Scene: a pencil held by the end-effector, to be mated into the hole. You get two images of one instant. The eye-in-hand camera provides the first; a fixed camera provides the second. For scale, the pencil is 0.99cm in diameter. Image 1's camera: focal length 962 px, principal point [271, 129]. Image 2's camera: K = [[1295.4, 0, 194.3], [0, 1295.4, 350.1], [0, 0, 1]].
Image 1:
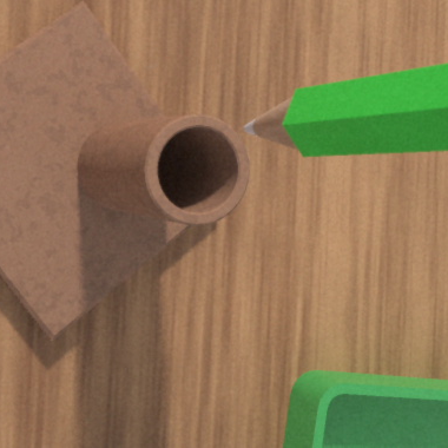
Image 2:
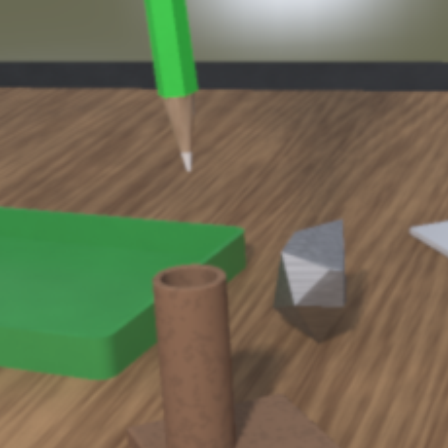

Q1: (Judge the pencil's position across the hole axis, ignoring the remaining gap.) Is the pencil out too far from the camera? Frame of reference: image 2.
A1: No

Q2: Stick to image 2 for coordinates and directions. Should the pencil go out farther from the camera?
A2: Yes

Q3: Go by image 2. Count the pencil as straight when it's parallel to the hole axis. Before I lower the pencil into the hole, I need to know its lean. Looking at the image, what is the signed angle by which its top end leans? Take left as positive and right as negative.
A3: 4°

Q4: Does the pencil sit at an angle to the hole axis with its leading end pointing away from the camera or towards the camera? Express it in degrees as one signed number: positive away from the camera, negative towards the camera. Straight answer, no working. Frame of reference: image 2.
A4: 0

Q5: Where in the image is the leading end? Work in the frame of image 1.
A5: [246, 128]

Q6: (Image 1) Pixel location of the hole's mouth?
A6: [199, 170]

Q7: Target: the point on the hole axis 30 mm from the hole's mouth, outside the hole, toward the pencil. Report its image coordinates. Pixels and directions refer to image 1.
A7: [270, 173]

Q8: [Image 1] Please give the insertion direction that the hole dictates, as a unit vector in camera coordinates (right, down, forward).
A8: [-0.41, 0.02, 0.91]

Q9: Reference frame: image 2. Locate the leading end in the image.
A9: [189, 170]

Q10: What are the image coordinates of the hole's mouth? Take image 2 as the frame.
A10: [189, 276]

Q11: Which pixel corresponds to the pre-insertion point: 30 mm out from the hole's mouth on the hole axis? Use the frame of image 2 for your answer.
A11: [181, 165]

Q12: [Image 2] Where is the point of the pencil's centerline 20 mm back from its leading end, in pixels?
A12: [177, 91]

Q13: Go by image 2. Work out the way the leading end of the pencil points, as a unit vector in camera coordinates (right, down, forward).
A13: [0.13, 0.91, 0.40]

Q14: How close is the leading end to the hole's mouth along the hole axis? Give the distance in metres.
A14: 0.0306 m

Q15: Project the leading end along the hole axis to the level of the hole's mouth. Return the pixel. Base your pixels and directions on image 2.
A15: [197, 285]

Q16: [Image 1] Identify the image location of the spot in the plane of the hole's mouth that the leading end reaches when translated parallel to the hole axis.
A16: [177, 132]

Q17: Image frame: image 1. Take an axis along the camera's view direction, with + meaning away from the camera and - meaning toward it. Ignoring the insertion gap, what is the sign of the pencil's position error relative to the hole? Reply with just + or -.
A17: -

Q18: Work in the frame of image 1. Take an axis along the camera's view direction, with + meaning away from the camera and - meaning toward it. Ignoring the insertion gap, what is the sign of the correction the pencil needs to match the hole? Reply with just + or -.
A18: +
